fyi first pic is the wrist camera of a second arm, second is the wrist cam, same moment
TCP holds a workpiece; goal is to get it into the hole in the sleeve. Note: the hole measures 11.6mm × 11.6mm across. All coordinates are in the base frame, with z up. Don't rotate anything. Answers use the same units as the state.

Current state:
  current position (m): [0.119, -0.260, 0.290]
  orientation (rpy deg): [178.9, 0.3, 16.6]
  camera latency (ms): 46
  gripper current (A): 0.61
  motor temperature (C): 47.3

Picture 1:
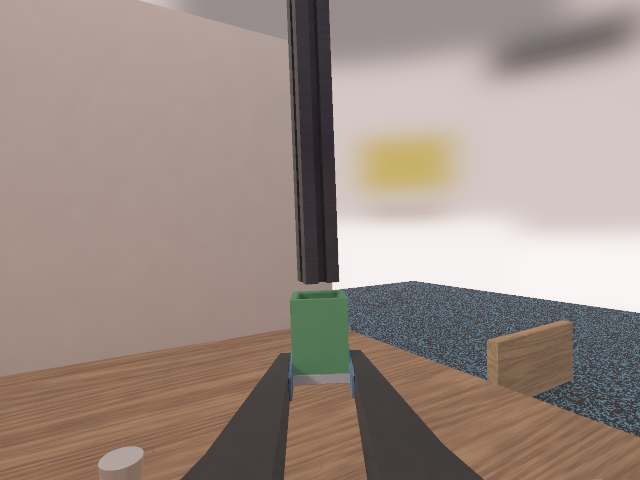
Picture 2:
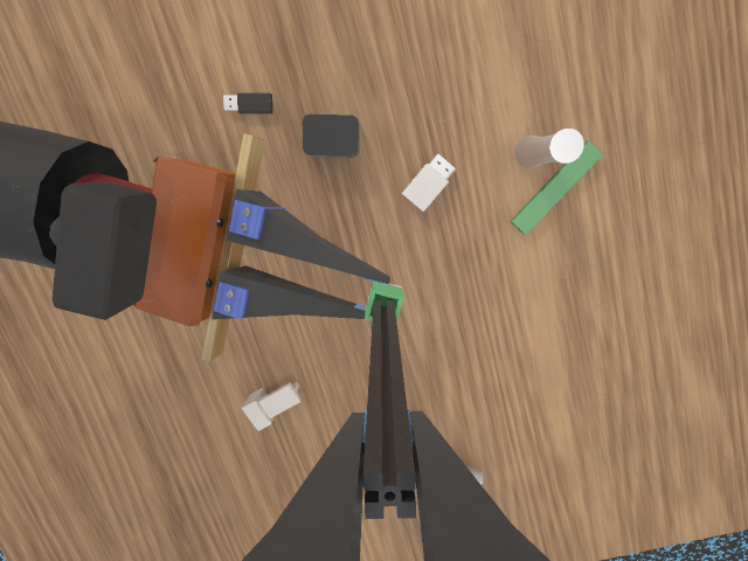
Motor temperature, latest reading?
47.3 C
